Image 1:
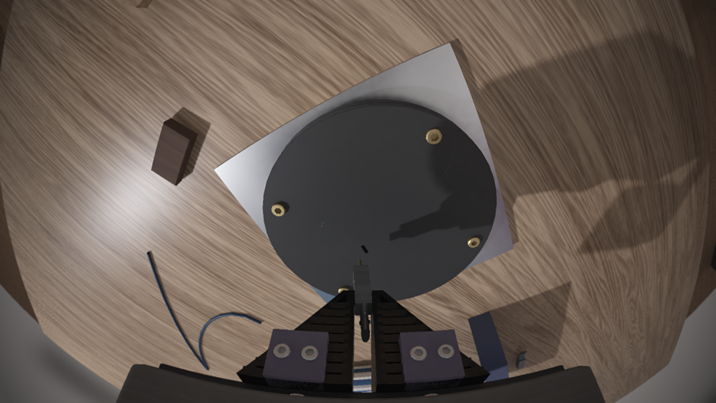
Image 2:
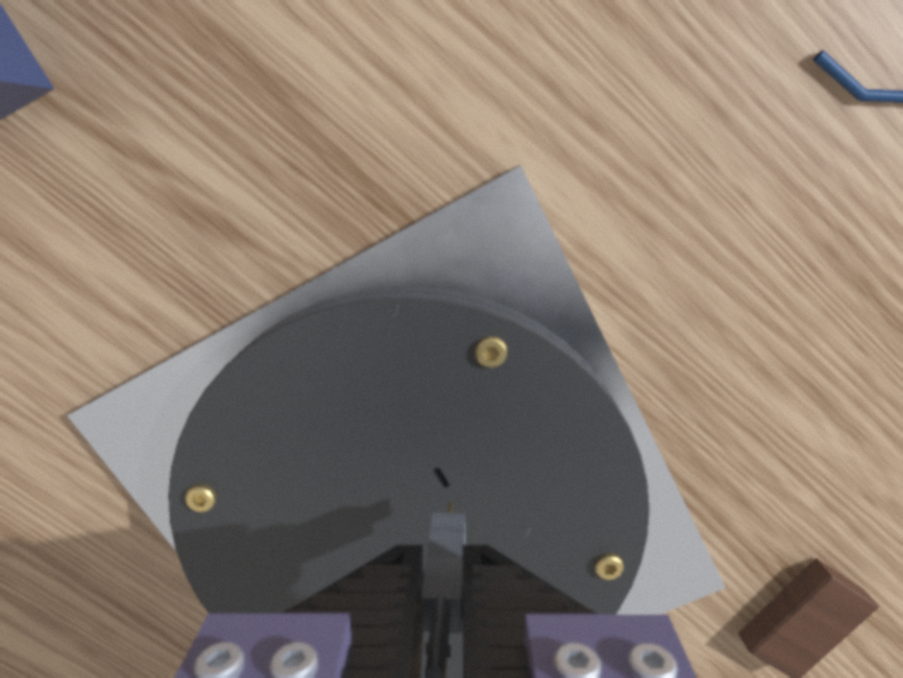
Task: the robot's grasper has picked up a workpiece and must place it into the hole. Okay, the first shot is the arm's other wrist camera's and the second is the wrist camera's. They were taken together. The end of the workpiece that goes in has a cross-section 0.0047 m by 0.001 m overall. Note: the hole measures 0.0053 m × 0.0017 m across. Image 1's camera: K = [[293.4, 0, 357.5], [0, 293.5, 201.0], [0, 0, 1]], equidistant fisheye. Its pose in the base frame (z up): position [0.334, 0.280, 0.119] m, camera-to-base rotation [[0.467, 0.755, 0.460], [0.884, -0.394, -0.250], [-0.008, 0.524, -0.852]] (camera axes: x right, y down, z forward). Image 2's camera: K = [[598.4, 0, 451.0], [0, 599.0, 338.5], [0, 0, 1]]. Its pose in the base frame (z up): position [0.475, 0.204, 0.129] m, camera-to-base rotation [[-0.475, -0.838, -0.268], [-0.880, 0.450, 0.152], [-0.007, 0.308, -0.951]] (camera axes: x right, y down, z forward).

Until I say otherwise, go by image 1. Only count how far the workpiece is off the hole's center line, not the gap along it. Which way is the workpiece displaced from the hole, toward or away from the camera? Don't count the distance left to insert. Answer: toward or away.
toward

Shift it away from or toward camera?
Away

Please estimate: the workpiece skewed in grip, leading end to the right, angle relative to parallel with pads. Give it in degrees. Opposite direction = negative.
-3

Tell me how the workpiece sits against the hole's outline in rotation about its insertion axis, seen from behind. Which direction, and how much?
Clockwise, 28 degrees

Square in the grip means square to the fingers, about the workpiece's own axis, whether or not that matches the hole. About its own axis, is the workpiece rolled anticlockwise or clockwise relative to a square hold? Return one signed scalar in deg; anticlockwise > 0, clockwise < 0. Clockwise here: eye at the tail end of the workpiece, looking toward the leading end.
0

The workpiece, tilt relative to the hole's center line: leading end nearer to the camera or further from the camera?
Further
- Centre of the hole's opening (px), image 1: (364, 249)
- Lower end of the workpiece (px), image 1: (360, 263)
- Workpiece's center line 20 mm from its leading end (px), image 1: (362, 296)
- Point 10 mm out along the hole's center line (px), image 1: (364, 263)
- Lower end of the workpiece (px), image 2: (450, 511)
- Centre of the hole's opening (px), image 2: (441, 477)
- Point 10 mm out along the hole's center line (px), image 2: (440, 503)
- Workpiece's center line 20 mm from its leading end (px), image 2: (444, 585)
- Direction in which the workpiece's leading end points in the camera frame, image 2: [0.06, -0.36, 0.93]
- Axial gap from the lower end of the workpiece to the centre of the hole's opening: 11.0 mm
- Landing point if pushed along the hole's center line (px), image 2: (451, 482)
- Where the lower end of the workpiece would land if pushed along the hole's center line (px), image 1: (360, 247)

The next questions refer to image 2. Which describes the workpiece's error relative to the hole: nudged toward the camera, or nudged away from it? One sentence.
It's nudged away from the camera.

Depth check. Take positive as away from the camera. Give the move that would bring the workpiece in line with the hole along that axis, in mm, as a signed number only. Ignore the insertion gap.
-1.1
